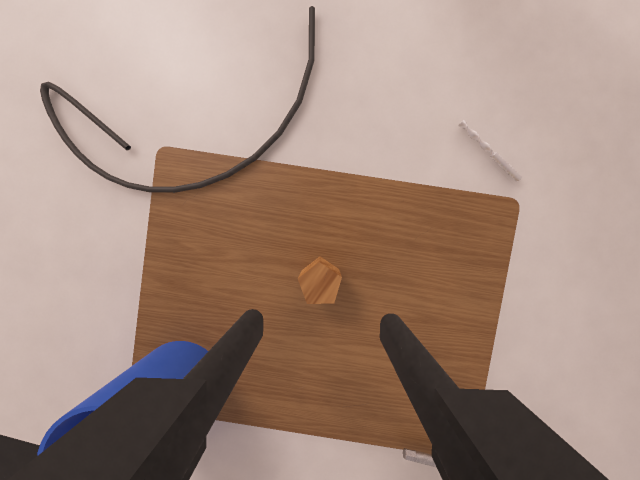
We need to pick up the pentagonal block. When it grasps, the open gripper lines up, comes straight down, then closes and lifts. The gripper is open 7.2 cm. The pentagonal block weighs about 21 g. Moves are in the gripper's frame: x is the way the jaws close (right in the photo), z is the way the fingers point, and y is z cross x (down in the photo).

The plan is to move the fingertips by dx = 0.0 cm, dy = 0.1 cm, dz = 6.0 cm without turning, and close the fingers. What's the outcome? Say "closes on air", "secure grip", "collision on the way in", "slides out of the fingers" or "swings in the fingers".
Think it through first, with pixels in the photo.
Open fingertips: (280, 299) and (364, 302)
Their height above the table: 2.9 cm
Way in: clear.
The fingers overlap it by 1.2 cm from their tips.
Width at the pads: 2.4 cm
Once gripped, the pads press on it about 20° from head-on.
Weight: about 21 g
Center of mass: (320, 279), 1.2 cm horizontally from the middle of where it's gripped
The pads can hold that.
Answer: secure grip

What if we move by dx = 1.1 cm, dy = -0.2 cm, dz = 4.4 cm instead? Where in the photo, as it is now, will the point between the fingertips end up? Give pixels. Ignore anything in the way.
(335, 303)

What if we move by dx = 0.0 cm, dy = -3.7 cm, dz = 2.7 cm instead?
(323, 262)

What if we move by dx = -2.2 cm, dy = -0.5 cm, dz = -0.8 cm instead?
(283, 324)
